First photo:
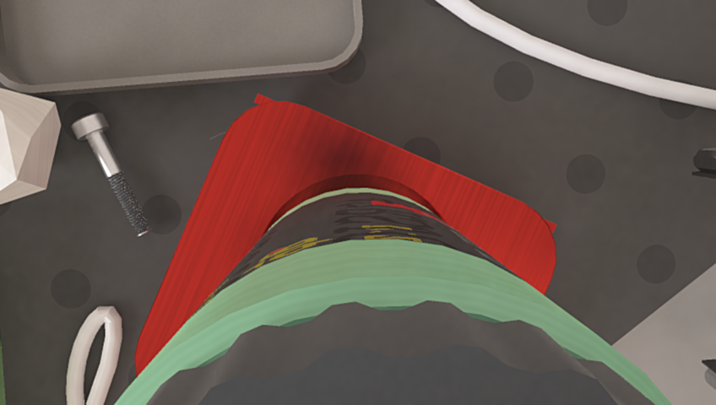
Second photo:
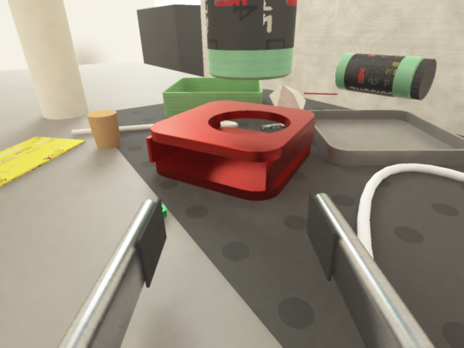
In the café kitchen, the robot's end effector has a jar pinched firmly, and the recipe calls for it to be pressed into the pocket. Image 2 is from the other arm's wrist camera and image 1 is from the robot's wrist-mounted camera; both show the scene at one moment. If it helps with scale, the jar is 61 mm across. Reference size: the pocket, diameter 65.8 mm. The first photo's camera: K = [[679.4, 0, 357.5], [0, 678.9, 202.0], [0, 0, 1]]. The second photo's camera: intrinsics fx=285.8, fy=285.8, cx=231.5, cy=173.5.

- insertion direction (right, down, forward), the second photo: [0.01, 0.89, 0.46]
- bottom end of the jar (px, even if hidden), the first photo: [359, 304]
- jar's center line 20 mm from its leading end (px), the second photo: [250, 44]
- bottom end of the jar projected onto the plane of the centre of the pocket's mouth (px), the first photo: [356, 278]
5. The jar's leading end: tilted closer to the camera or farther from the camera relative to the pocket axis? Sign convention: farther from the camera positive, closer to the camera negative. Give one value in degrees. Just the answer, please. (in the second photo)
0
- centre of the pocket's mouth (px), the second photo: [249, 120]
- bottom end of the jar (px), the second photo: [249, 74]
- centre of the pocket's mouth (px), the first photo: [357, 279]
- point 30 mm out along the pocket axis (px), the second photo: [249, 82]
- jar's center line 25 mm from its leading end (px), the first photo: [362, 330]
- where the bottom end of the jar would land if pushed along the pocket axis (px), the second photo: [249, 120]
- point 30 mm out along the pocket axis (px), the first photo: [360, 299]
